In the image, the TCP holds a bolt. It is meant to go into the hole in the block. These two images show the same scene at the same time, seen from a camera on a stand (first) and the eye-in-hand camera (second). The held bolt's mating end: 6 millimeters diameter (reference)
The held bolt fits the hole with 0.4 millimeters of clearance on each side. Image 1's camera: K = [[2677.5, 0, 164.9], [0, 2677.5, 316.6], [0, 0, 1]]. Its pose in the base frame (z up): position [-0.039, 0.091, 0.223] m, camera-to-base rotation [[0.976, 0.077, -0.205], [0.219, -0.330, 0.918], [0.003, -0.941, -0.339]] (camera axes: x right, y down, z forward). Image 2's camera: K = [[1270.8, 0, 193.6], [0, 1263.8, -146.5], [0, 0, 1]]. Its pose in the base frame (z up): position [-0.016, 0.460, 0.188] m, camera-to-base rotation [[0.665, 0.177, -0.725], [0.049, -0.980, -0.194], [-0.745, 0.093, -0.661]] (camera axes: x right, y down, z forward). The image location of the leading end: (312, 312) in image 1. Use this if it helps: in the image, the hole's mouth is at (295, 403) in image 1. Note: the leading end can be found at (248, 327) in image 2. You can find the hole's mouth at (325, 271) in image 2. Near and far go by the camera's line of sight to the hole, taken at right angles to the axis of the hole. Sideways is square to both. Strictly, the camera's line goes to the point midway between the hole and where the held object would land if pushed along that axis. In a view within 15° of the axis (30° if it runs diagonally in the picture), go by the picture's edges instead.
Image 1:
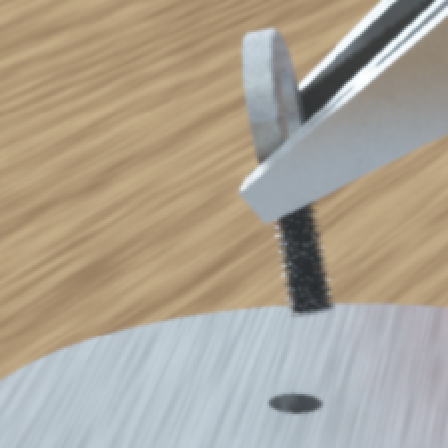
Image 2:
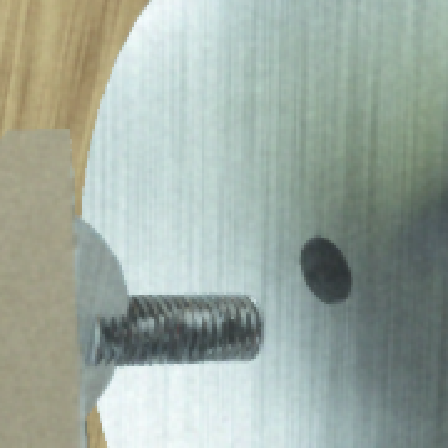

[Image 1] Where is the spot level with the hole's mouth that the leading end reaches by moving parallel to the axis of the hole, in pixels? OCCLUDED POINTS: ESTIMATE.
(309, 406)

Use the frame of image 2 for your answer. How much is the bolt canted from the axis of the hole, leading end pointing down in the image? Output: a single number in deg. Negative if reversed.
19

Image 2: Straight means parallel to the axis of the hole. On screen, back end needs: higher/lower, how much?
Lower, 19°

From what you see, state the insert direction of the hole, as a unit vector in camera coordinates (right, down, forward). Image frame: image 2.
[0.74, -0.09, 0.66]

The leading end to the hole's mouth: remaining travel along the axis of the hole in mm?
12.4 mm

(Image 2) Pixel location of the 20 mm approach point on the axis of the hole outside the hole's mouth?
(170, 341)

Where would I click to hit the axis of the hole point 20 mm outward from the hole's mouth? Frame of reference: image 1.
(298, 251)

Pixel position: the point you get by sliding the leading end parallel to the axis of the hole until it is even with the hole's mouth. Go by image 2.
(339, 284)

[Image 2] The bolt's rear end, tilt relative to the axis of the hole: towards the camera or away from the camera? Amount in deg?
2° away

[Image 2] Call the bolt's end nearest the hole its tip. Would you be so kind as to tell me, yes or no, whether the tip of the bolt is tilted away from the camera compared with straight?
No

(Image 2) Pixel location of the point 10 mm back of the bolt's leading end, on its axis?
(152, 329)

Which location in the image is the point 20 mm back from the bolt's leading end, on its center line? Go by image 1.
(283, 152)

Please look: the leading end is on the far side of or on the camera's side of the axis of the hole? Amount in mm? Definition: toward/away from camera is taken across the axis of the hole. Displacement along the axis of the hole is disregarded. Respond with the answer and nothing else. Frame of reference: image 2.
1.1 mm to the camera's side

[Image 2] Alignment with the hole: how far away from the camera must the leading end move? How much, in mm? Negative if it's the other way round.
1.1
